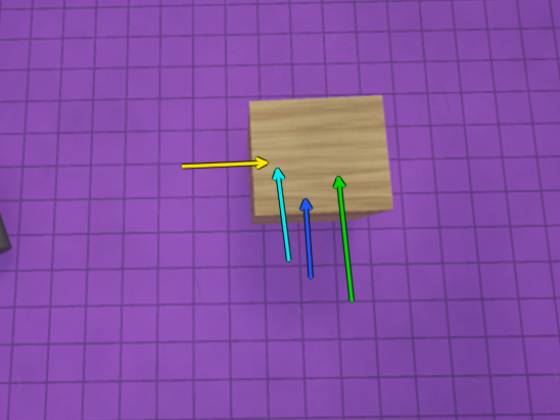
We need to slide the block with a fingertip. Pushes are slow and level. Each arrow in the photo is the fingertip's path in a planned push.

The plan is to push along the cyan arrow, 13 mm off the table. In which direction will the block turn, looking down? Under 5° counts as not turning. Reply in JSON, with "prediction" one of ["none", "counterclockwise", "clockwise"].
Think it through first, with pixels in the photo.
The push goes from [288, 260] to [277, 170].
In the photo, it goes mostly up.
The center of mass is at [308, 168]. Projected to the push's height, it's at [303, 174].
The push's line passes left of the center of mass.
Pushing up, left of the center of mass, turns it clockwise.
Answer: {"prediction": "clockwise"}
